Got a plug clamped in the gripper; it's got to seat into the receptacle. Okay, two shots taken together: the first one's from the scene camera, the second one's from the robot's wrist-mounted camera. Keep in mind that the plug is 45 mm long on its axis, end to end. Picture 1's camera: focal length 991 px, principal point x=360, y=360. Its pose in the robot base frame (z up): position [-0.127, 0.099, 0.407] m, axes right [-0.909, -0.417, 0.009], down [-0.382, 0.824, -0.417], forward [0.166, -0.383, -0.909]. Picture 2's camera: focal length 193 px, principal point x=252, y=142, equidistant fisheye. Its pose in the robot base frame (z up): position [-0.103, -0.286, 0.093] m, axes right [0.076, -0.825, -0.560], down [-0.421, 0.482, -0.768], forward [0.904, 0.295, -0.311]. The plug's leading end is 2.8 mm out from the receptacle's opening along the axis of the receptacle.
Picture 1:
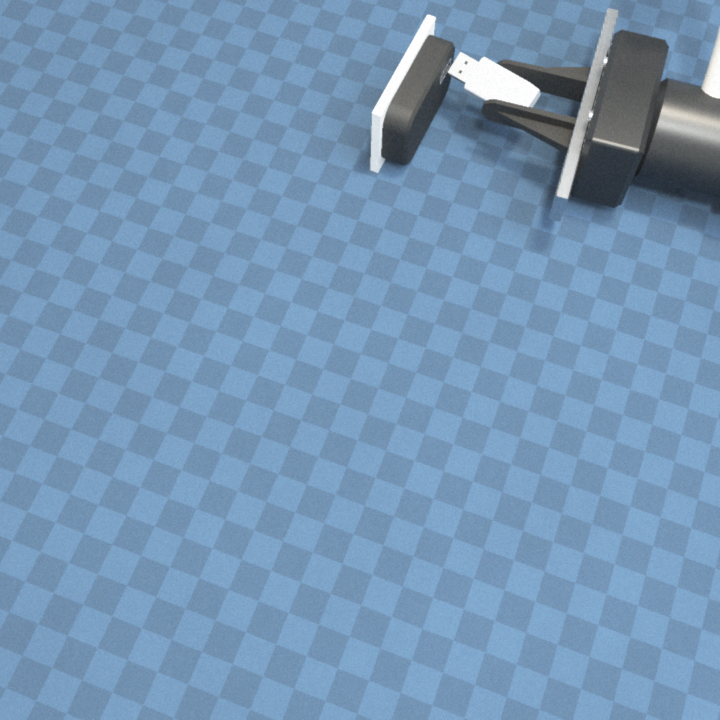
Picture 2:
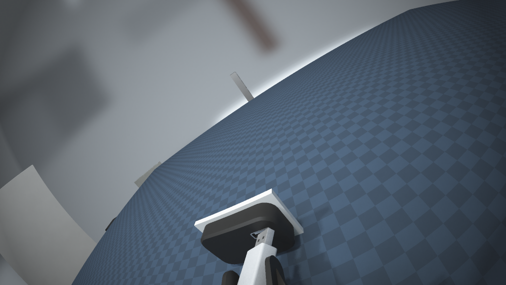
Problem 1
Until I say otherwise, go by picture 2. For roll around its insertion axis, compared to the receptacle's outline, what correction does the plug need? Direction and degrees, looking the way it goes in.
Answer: Clockwise 25.4°
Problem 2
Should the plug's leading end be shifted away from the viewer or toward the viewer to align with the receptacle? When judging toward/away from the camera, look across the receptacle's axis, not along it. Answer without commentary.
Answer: away
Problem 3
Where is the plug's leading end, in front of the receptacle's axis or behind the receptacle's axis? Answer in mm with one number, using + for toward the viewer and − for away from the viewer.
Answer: 4.5
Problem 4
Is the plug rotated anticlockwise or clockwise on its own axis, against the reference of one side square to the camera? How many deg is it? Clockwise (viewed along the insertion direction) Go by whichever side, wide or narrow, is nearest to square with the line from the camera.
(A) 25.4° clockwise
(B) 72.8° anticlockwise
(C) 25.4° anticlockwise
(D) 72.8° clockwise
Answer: A
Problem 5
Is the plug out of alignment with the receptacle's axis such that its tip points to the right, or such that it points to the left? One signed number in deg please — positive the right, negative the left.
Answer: 9.4
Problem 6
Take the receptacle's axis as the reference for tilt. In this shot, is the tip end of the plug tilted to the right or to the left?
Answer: It's tilted to the right.
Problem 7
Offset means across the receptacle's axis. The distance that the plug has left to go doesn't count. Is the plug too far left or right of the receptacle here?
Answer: right
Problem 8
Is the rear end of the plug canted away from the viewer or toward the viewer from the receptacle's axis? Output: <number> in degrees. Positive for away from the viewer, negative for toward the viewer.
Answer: 6.8
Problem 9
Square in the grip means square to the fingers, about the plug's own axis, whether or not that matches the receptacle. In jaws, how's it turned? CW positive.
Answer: -25.6°
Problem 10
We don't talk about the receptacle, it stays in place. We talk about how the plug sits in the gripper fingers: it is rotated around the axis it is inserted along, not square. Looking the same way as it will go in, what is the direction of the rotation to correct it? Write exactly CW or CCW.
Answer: CW
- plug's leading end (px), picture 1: x=454, y=63
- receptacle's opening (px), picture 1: x=445, y=71
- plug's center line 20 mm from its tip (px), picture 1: x=487, y=82
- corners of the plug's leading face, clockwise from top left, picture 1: x=460, y=51, x=461, y=54, x=448, y=75, x=447, y=72
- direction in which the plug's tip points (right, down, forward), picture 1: [-0.81, -0.54, 0.23]
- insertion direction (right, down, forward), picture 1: [-0.91, -0.38, 0.17]
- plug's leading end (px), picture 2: x=266, y=232
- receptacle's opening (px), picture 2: x=261, y=233
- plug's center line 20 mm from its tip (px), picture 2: x=258, y=262
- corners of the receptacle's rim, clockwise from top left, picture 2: x=251, y=234, x=268, y=228, x=272, y=232, x=255, y=238
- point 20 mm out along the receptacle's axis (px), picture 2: x=260, y=260
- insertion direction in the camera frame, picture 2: [0.08, -0.42, 0.90]
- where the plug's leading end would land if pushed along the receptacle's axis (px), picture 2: x=266, y=229
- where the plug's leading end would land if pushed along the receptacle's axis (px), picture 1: x=449, y=61
